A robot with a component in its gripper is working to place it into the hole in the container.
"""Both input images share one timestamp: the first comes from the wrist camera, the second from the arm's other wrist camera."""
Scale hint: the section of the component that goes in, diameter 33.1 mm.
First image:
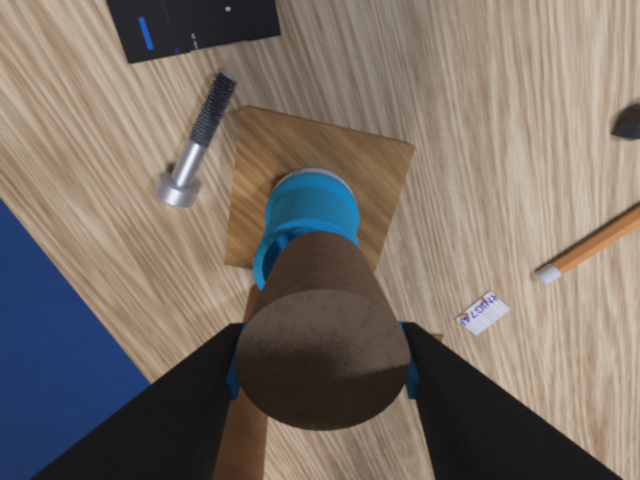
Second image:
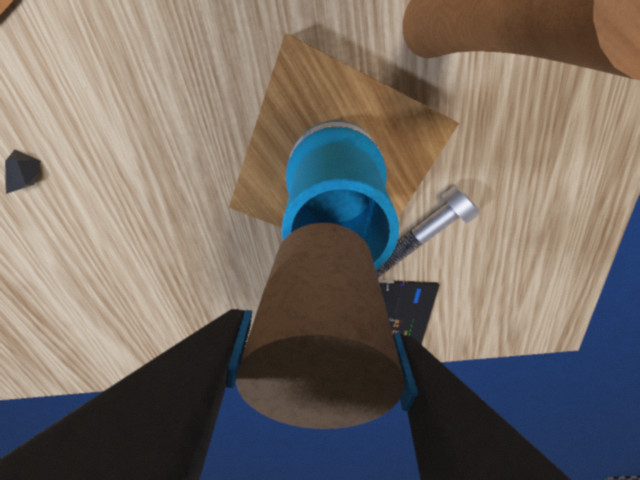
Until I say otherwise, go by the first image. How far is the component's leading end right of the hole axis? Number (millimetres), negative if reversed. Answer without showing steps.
+4.4

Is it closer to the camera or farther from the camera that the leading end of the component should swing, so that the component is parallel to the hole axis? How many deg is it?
Closer, 4°

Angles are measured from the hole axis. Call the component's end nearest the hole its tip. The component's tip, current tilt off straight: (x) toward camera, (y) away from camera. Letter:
y
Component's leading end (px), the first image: (321, 274)
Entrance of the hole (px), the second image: (340, 235)
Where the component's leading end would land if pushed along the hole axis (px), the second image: (324, 244)
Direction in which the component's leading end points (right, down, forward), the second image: [0.03, -0.57, 0.82]
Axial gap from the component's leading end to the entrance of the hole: 11.2 mm
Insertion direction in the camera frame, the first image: [0.00, -0.40, 0.92]
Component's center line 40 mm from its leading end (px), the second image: (319, 381)
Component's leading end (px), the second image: (323, 263)
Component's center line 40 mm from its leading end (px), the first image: (322, 360)

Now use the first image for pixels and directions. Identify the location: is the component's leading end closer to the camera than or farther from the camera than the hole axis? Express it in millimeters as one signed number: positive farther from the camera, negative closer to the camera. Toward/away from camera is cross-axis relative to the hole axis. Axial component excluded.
-5.0

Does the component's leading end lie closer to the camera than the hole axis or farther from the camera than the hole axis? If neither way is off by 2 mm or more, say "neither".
Closer
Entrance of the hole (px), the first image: (308, 271)
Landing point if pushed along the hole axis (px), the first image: (320, 259)
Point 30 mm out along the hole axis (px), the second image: (344, 293)

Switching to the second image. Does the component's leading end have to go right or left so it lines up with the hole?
Right
